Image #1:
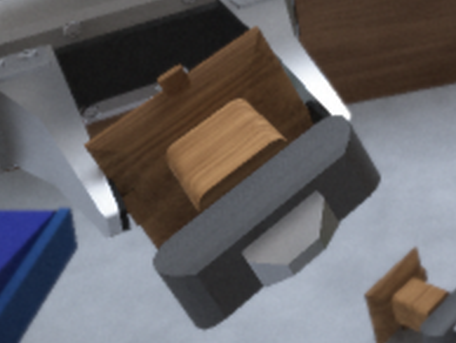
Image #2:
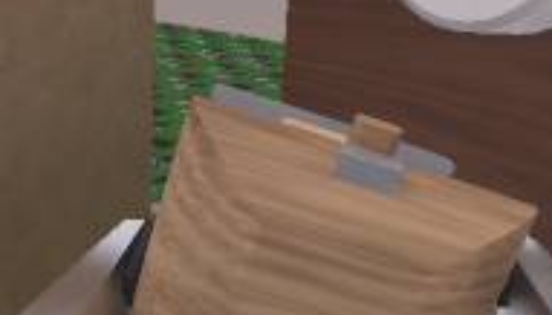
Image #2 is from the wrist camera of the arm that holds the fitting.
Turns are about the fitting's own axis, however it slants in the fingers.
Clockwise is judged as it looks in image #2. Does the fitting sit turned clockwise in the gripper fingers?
Yes

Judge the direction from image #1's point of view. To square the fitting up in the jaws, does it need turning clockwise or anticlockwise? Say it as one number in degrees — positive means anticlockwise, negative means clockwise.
-19

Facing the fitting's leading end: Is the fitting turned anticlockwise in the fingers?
Yes

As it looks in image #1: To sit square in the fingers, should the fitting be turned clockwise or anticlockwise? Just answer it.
Clockwise
